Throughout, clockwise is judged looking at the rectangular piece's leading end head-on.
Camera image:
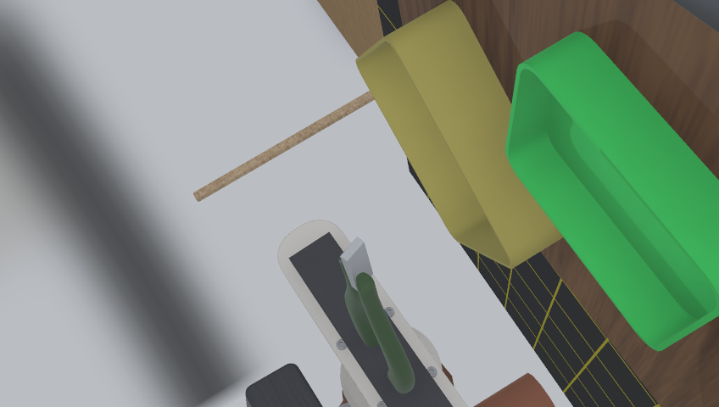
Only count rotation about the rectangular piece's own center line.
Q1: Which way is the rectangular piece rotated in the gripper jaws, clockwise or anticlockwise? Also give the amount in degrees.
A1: anticlockwise, 16.1 degrees
